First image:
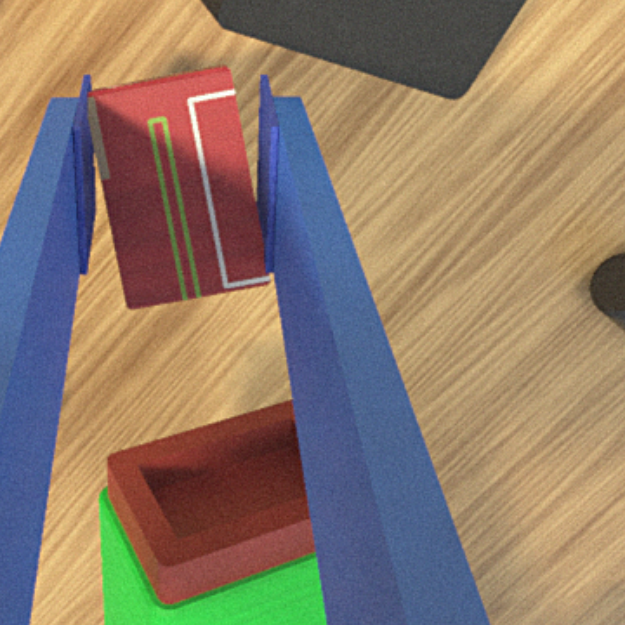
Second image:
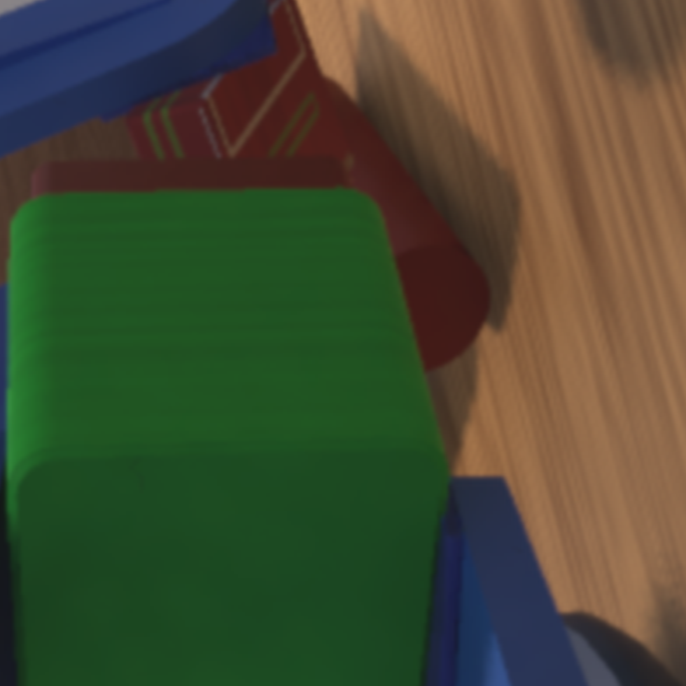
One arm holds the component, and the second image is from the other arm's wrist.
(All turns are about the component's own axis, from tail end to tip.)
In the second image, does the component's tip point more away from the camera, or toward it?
Toward
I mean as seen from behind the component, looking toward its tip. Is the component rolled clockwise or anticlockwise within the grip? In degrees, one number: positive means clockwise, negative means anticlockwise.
+2
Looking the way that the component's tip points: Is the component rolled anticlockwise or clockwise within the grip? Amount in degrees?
2° clockwise
